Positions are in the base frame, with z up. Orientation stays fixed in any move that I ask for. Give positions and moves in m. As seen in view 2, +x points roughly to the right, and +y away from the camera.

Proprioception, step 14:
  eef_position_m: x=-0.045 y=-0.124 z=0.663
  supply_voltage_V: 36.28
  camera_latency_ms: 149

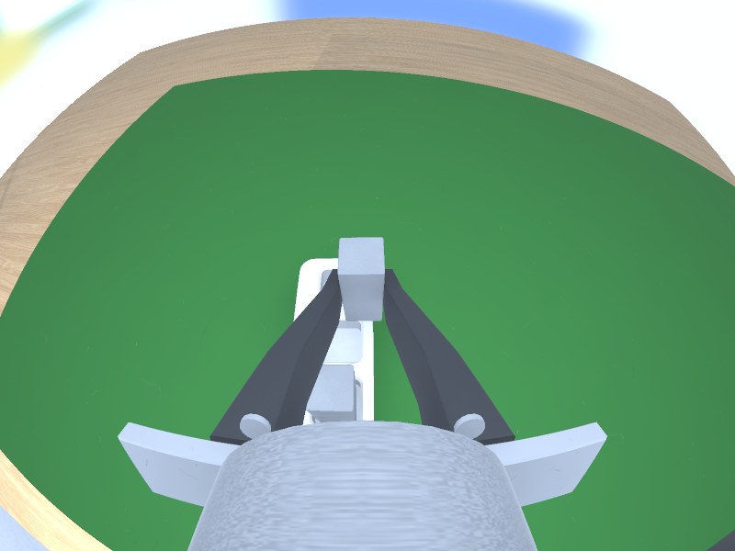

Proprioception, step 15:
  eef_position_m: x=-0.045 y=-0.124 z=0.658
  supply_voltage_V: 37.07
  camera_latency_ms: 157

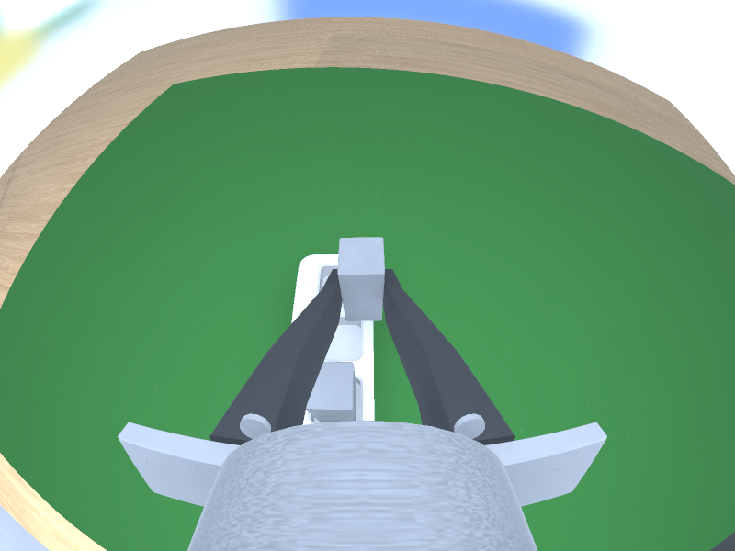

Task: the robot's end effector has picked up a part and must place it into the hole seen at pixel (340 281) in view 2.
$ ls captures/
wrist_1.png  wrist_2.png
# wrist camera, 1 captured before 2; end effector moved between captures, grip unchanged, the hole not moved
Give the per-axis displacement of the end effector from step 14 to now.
x=0.000 y=0.000 z=-0.005
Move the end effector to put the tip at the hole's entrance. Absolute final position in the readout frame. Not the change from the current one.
x=-0.060 y=-0.107 z=0.658
